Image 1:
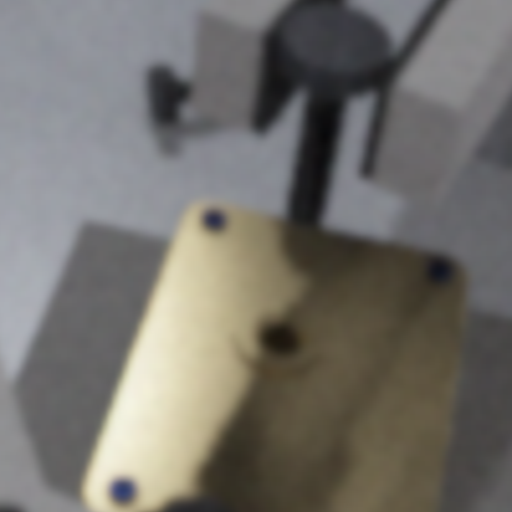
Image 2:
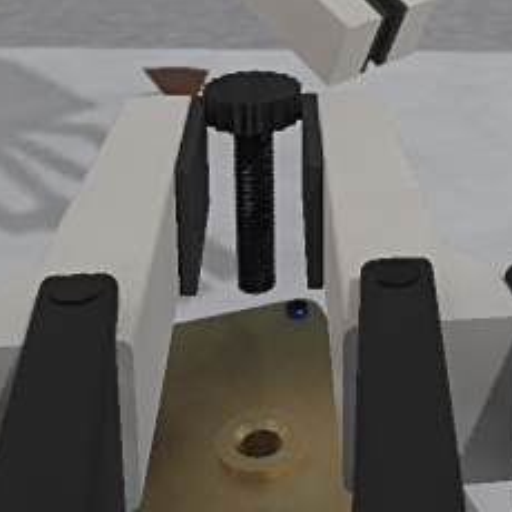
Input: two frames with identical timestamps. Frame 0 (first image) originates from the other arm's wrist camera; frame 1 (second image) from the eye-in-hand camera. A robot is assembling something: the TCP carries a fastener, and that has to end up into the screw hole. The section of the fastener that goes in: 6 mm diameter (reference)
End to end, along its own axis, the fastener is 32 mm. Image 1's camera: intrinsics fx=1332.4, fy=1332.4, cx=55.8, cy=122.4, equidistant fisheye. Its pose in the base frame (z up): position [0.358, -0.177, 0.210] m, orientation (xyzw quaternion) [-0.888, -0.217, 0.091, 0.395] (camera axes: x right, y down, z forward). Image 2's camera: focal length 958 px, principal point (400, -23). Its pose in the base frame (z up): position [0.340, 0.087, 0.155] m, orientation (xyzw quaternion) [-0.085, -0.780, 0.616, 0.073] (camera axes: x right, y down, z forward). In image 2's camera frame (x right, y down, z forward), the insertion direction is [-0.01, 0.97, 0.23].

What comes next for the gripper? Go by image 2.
It's lined up and straight, so slide it straight in.
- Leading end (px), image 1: (305, 214)
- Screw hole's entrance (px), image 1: (280, 333)
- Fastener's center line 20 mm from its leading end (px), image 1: (325, 108)
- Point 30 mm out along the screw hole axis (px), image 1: (308, 199)
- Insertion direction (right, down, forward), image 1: [-0.01, 0.74, 0.67]
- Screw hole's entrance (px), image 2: (260, 438)
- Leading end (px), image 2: (256, 284)
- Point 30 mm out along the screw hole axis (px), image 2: (255, 267)
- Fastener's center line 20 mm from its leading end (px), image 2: (254, 163)
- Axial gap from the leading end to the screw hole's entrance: 27.0 mm
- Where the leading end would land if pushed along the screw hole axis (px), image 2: (260, 437)
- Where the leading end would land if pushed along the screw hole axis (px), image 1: (280, 334)
